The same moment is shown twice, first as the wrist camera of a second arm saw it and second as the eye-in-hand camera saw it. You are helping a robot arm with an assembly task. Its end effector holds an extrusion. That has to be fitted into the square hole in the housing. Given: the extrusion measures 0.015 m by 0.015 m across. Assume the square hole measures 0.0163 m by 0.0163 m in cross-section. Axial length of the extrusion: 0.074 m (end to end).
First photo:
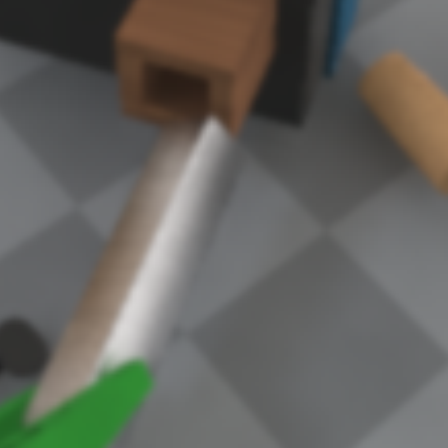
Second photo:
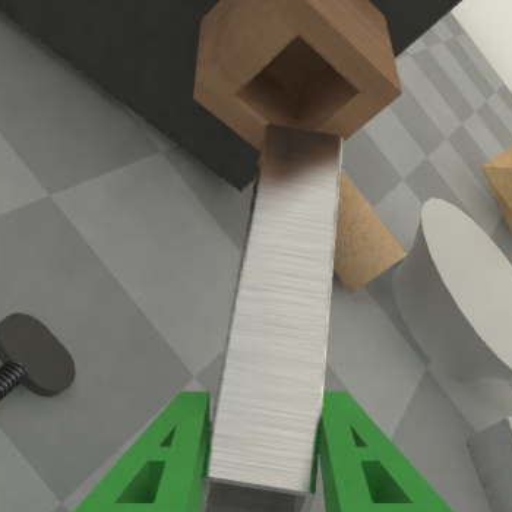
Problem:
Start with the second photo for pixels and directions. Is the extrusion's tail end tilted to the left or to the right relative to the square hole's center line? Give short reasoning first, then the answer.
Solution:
Leading end at [298, 160]
50 mm back along its center line: [271, 368]
If it were straight, that would be at [309, 354]
The difference has a component of 39.9 px to the left
At about 6.56 px/mm, that's 39.9 / 6.56 = 6.1 mm
Its tail end leans asin(6.1 / 50) = 7° that way, so its leading end points to the right
Answer: Left
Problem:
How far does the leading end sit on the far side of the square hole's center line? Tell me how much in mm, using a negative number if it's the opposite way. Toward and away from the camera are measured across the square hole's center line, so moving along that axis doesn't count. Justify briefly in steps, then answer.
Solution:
The second photo: leading end at [298, 160], square hole at [297, 95]
The first photo: leading end at [206, 138], square hole at [174, 94]
Let g be the gap along the axis, d the offset away from the second photo's camera, and s the offset to the right in the second photo
s ≈ -0.7 mm
In the second photo it looks 12.1 mm out along the axis: 0.51 g + 0.86 d = 12.1
In the first photo it looks 5.7 mm out along the axis: 0.82 g + 0.24 d - 0.53 s = 5.7
Solving: g = 2.9 mm, d = 12.4 mm
Answer: 12.4
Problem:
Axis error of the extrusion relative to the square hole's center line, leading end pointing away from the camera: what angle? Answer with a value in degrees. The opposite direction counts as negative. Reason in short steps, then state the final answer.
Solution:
If it were straight, the extrusion would be seen about 35° from end-on
It's seen about 39° from end-on
Its tail end leans 39 - 35 = 4° further from the camera, so its leading end points nearer to the camera
Answer: -4
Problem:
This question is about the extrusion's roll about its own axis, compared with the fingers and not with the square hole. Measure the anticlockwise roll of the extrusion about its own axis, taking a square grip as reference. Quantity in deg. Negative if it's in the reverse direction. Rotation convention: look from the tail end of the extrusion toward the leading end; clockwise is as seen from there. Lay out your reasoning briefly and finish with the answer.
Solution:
Across its leading end, its midline runs from [259, 154] to [336, 167]
Square in the fingers, that would run from [259, 158] to [337, 163]
So it's rolled about 7° clockwise
Answer: -7
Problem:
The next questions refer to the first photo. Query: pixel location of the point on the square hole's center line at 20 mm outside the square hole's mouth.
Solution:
[140, 163]
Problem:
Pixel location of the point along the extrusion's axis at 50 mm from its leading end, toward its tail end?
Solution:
[114, 343]
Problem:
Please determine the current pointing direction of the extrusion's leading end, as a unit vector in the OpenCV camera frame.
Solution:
[0.34, -0.77, 0.54]
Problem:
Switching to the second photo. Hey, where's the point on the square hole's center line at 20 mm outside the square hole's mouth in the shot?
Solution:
[301, 158]
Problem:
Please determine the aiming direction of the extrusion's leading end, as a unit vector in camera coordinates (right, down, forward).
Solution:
[0.11, -0.76, 0.63]
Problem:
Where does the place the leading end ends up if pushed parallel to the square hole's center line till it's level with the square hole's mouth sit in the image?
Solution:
[297, 151]
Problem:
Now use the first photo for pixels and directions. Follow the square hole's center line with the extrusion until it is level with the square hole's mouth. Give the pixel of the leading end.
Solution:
[211, 128]
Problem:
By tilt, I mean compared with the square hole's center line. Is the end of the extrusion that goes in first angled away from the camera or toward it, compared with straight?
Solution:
toward
